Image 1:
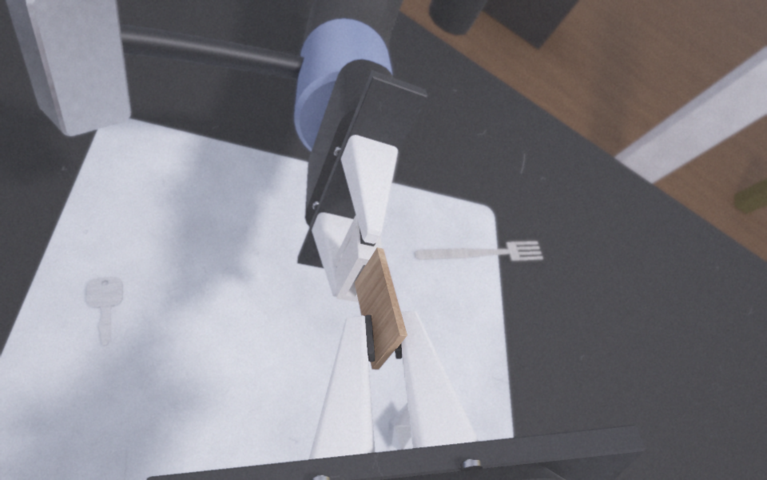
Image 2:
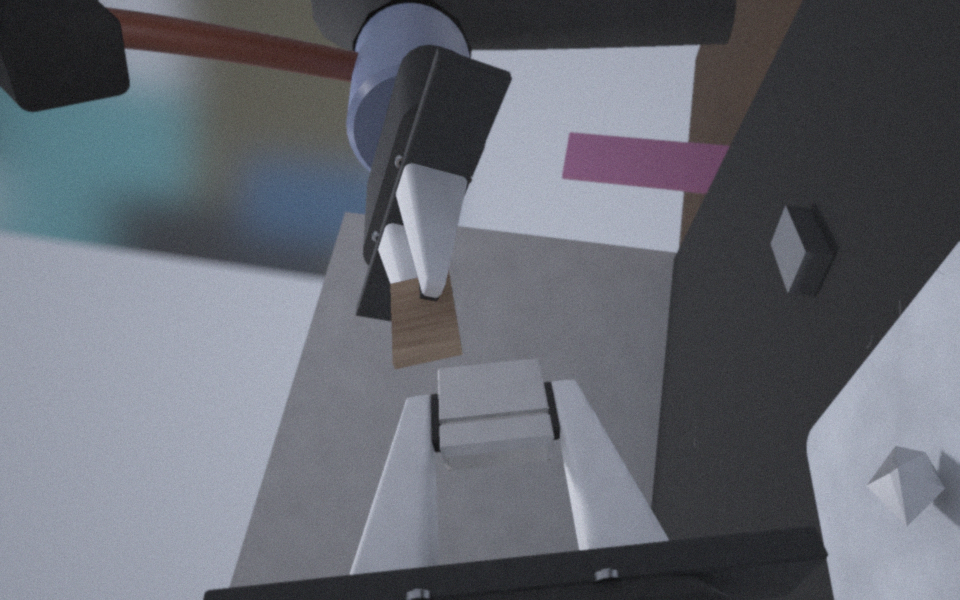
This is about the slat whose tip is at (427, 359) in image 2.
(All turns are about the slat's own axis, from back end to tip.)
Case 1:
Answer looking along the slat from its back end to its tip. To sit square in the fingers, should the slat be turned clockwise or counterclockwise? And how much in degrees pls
30° counterclockwise
